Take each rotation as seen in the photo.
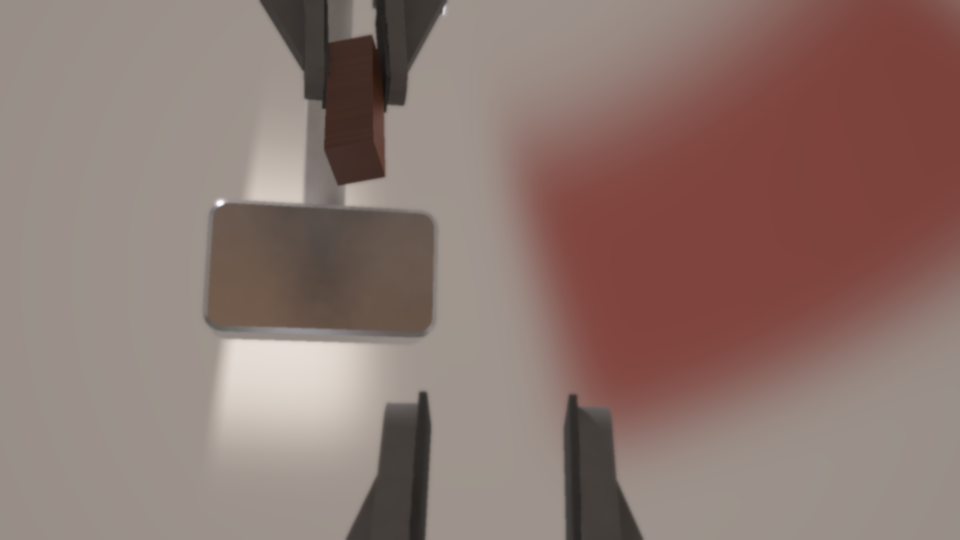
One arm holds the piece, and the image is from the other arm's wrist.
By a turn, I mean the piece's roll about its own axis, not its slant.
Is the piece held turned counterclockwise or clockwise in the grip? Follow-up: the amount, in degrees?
19.8 degrees counterclockwise
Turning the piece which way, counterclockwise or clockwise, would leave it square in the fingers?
clockwise
